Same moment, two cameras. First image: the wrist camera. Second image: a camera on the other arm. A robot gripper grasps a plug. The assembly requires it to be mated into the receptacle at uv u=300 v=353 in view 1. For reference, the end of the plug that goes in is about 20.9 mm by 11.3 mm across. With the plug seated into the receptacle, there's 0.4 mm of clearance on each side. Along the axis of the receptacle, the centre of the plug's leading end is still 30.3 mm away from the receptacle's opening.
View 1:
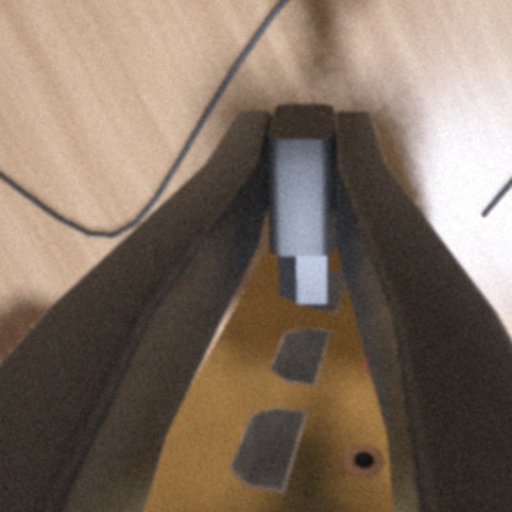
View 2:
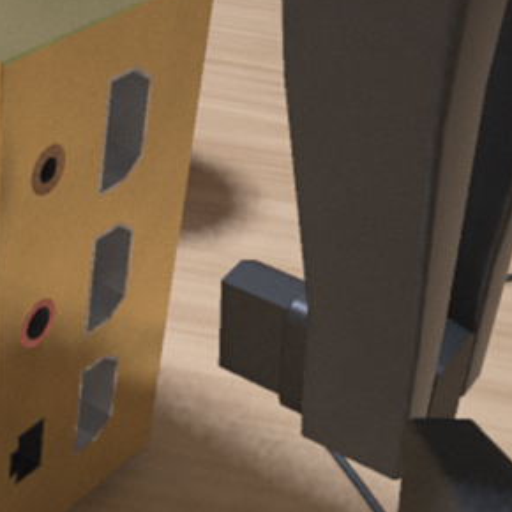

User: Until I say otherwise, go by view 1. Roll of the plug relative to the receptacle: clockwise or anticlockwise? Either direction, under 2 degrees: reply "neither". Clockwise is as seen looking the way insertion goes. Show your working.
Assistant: Across its tip, its midline runs from (281, 278) to (327, 278)
Matched to the receptacle, that would run from (282, 275) to (327, 280)
So it's rolled about 10° anticlockwise
Answer: anticlockwise
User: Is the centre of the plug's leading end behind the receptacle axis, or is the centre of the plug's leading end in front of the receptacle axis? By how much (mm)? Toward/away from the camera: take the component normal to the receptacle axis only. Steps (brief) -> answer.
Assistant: View 1: tip at (304, 278), receptacle at (300, 353)
View 2: tip at (236, 307), receptacle at (109, 275)
Let g be the gap along the axis, d the offset away from view 1's camera, and s the offset to the right in view 1
s ≈ 1.2 mm
In view 1 it looks 17.5 mm out along the axis: 0.78 g + 0.63 d = 17.5
In view 2 it looks -5.0 mm across the axis (down is positive): 0.62 d + 0.78 s = -5.0
Solving: g = 30.2 mm, d = -9.6 mm
Answer: 9.6 mm in front
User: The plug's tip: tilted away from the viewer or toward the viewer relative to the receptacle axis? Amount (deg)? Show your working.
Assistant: Tip at (304, 278)
30 mm back along its center line: (303, 167)
If it were straight, that would be at (304, 166)
The difference has a component of 1.6 px toward the viewer
At about 1.68 px/mm, that's 1.6 / 1.68 = 1.0 mm
Its back end leans asin(1.0 / 30) = 2° that way, so its tip points away from the viewer
Answer: 2 degrees away
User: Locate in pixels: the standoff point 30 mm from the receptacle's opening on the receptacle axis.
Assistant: (299, 258)
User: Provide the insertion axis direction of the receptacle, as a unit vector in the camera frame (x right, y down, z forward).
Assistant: [-0.01, 0.95, 0.32]
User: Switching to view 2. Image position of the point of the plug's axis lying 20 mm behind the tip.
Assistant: (332, 350)
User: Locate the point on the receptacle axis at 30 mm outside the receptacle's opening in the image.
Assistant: (236, 338)
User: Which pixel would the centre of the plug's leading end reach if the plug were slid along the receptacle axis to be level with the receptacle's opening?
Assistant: (103, 243)
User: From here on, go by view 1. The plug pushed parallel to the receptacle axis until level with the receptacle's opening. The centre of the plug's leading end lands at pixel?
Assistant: (304, 377)
